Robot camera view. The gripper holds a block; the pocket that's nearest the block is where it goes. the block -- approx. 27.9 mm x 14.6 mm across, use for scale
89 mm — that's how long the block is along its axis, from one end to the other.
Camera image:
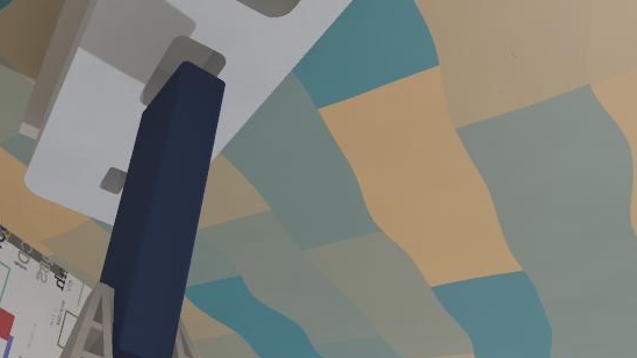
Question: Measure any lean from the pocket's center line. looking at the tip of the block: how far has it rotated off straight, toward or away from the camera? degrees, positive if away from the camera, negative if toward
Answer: -2°
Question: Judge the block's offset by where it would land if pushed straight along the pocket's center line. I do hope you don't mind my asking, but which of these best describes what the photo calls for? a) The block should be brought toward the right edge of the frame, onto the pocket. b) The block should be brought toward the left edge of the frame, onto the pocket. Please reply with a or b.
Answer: b
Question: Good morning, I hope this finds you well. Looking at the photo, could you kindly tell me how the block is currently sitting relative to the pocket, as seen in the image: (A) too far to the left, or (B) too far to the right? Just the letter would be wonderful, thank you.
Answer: B
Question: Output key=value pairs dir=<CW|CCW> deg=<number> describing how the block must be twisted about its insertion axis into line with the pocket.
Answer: dir=CCW deg=4
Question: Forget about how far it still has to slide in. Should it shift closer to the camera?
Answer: No
